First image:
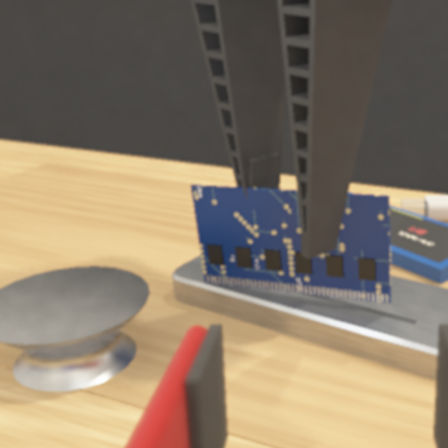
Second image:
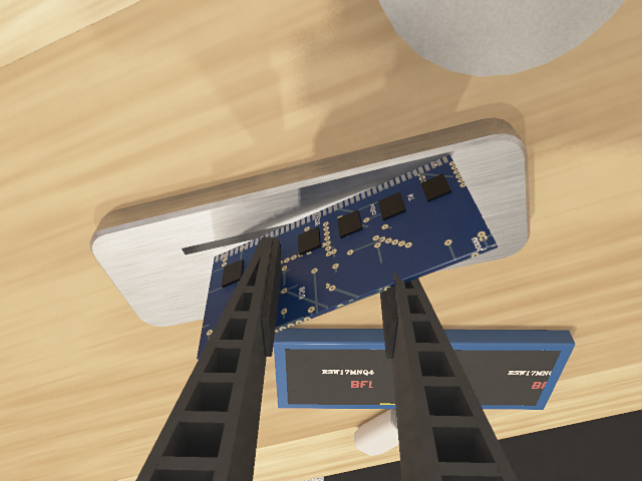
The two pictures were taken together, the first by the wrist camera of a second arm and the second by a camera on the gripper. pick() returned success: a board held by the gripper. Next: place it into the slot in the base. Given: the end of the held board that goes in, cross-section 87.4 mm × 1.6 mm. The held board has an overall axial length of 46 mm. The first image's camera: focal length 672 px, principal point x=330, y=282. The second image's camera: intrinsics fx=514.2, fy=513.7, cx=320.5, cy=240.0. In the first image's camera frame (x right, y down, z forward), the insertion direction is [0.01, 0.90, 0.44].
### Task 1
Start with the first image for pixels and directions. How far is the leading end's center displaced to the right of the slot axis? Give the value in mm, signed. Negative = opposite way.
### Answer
-12.1

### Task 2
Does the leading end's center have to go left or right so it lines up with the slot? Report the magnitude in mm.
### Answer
12.1 mm right

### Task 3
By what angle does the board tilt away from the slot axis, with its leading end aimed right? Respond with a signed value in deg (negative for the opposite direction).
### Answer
2.5

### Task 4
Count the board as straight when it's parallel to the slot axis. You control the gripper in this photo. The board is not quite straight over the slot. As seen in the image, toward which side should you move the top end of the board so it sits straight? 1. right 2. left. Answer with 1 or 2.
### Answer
1

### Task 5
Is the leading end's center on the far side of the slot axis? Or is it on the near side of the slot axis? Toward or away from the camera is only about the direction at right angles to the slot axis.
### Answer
far side

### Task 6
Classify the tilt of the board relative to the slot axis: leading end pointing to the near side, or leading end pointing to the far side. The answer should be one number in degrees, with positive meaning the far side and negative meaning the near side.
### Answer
-1.7

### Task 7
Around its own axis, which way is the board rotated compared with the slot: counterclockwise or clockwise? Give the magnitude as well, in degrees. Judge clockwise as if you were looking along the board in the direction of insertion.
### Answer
10.4 degrees counterclockwise

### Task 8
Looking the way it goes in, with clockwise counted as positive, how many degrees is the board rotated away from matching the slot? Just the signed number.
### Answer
-10.4

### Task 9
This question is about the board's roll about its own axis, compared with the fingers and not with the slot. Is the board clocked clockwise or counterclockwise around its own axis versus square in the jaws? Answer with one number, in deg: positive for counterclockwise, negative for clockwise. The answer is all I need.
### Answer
26.0
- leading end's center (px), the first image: x=293, y=291
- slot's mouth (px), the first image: x=321, y=297
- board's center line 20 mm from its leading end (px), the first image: x=289, y=249
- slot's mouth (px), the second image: x=300, y=225
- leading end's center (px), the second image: x=326, y=209
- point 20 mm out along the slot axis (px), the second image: x=298, y=262
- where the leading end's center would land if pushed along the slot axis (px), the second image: x=326, y=205
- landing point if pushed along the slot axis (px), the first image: x=293, y=296

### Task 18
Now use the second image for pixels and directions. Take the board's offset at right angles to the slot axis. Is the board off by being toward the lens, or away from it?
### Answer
Toward the lens, 8.4 mm.

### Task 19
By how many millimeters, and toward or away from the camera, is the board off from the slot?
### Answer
8.4 mm toward the camera.
